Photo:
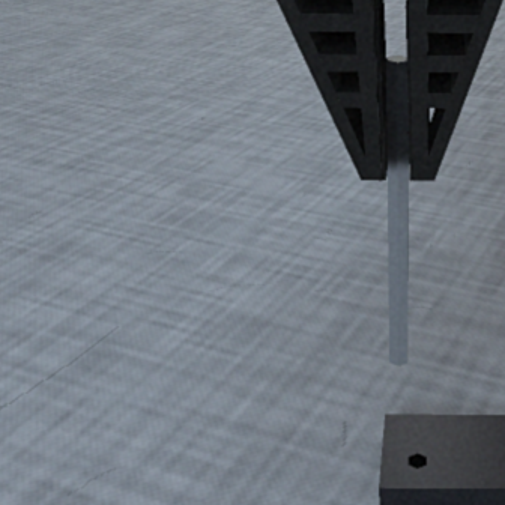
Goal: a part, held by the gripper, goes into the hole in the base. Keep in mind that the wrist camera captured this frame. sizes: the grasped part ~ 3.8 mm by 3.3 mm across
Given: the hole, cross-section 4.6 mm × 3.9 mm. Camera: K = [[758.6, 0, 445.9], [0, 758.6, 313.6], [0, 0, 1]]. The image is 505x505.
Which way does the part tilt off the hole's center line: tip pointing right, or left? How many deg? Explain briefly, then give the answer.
Tip at [398, 360]
50 mm back along its center line: [398, 98]
If it were straight, that would be at [393, 95]
The difference has a component of 4.7 px right
At about 6.74 px/mm, that's 4.7 / 6.74 = 0.7 mm
Its rear end leans asin(0.7 / 50) = 1° that way, so its tip points left
Answer: left, 1 degree
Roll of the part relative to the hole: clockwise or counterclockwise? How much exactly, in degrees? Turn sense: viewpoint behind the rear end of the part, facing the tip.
clockwise, 1 degree
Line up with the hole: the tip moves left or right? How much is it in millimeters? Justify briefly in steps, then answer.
Tip at [398, 360], hole at [417, 460]
Gap along the axis ≈ 26.0 mm
Pushed straight in, it lands at [400, 460]
Its miss has a component of 16.7 px left
Scale that way ≈ 4.87 px/mm
Offset = 16.7 / 4.87 = 3.4 mm
Answer: right, 3.4 mm
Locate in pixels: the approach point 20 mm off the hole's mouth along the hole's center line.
[417, 385]
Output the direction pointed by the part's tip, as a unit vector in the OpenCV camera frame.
[-0.03, 0.81, 0.58]
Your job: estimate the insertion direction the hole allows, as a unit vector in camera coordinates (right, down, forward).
[-0.02, 0.83, 0.56]
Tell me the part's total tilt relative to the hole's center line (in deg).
2 degrees
